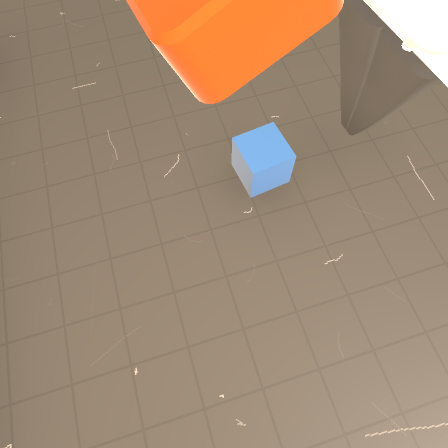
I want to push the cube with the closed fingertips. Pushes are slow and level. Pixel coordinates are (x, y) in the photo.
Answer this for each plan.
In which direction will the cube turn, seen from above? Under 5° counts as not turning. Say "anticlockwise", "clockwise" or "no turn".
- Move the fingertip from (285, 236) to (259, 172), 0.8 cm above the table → clockwise
